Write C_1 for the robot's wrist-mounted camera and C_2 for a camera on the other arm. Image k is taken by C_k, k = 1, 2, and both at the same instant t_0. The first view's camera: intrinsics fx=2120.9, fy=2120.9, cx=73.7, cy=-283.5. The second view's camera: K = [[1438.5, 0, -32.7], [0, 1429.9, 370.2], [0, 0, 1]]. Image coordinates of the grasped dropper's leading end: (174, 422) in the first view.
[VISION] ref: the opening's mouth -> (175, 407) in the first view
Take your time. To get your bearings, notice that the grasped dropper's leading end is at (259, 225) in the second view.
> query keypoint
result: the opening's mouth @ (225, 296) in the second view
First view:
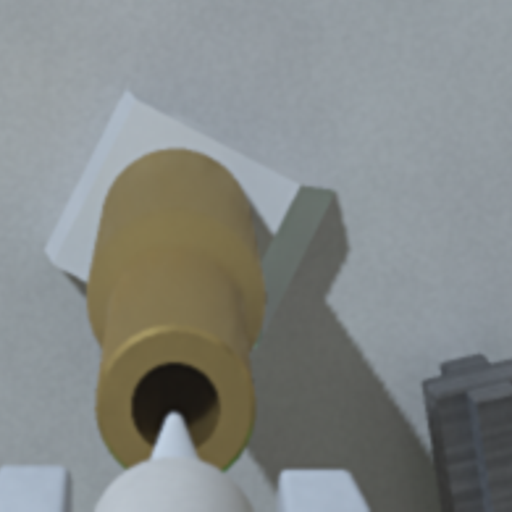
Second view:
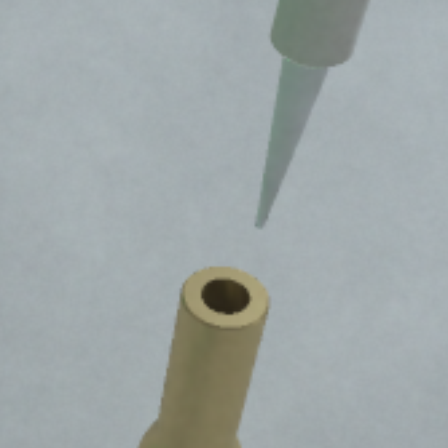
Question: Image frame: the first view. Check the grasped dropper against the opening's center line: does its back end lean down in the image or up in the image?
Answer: Up
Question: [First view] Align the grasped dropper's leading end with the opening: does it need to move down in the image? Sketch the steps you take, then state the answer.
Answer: Leading end at (174, 422), opening at (175, 407)
Gap along the axis ≈ 13.4 mm
Pushed straight in, it lands at (174, 374)
Its miss has a component of 33.7 px up in the image
Scale that way ≈ 13.41 px/mm
Offset = 33.7 / 13.41 = 2.5 mm
So: Yes
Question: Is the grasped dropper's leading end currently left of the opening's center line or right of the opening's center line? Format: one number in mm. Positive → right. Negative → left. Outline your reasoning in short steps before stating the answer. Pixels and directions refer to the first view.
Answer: Leading end at (174, 422), opening at (175, 407)
Gap along the axis ≈ 13.4 mm
Pushed straight in, it lands at (174, 374)
Its miss has a component of 0.6 px left
Scale that way ≈ 13.2 px/mm
Offset = 0.6 / 13.2 = 0.0 mm
So: 0.0
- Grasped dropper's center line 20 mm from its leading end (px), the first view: (174, 499)
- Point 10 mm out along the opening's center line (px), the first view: (175, 445)
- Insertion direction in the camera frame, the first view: [0.05, 0.06, 1.00]
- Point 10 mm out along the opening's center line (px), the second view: (236, 245)
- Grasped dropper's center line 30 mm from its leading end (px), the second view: (312, 39)
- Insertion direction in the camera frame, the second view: [-0.01, 0.64, 0.77]
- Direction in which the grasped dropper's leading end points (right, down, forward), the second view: [-0.05, 0.64, 0.77]
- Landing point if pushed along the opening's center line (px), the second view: (243, 295)
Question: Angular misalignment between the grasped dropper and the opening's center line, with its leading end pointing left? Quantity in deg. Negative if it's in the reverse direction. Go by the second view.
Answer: 2
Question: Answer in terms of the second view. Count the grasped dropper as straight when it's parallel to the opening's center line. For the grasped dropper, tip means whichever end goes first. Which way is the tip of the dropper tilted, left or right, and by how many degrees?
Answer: Left, 2 degrees
